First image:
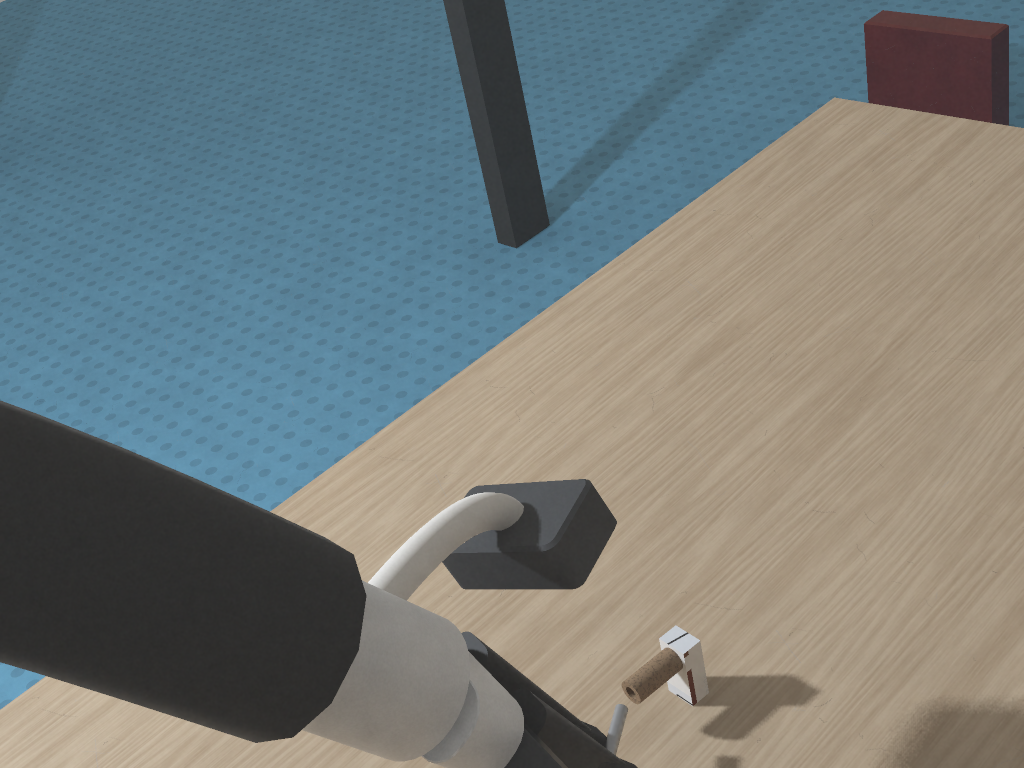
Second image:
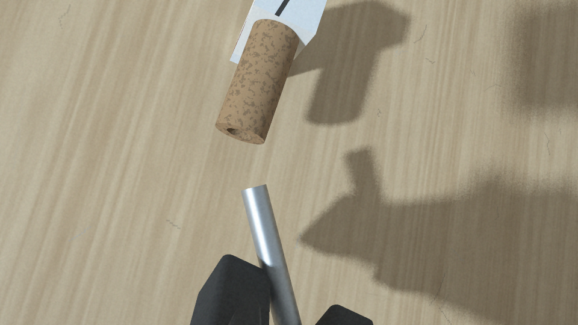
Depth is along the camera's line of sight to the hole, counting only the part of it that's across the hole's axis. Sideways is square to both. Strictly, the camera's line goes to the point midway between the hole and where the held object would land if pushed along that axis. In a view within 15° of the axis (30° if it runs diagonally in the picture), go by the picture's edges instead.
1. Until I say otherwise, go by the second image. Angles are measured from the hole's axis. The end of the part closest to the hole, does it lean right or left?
It leans left.
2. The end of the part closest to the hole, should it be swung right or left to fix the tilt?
It should be swung right.
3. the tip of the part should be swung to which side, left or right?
right
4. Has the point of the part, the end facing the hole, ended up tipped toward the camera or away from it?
Toward the camera
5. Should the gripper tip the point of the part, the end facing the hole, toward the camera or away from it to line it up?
Away from it
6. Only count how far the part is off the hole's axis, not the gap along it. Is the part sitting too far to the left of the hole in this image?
No
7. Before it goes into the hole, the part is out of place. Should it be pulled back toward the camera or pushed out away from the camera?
Pushed out
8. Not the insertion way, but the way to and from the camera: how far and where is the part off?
2.7 mm too close to the camera
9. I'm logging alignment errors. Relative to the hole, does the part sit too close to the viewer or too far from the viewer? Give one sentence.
It sits too close to the viewer.
